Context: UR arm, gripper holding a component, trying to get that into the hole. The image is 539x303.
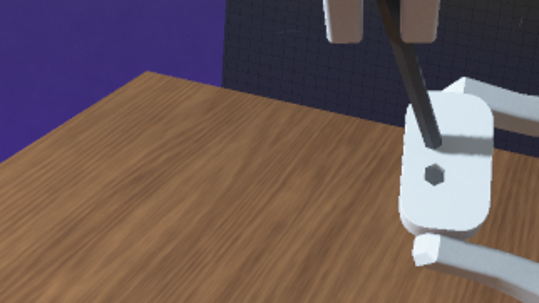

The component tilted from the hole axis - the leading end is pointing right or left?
Right
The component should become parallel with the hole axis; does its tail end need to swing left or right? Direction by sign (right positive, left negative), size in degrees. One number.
10
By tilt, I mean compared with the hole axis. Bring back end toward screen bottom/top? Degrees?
Toward screen bottom, 14°
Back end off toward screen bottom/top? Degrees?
Toward screen top, 14°
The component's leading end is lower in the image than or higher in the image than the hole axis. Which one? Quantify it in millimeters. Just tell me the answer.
Higher, 7.5 mm
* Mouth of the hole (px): (434, 174)
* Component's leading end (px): (433, 142)
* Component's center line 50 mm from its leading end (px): (394, 20)
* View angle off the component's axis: 29 deg
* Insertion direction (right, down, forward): [0.03, 0.40, 0.92]
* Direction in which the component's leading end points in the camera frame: [0.21, 0.60, 0.77]
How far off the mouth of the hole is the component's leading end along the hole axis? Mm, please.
Hard to tell from nearly end-on: probably 0 to 19 mm. A side view would settle it.
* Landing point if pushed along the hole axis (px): (433, 142)
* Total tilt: 17 deg
